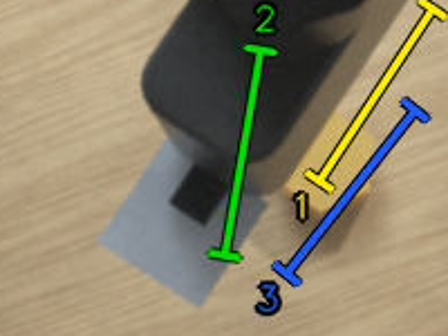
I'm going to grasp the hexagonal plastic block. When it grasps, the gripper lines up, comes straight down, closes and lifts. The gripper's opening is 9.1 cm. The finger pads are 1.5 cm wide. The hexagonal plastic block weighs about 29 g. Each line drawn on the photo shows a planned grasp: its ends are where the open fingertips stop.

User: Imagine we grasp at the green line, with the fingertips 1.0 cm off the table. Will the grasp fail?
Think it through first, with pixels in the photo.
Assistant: Open fingertips: (224, 255) and (260, 50)
Way in: clear.
Between the pads: nothing. They close 0.9 cm to the side of it.
Answer: Yes.
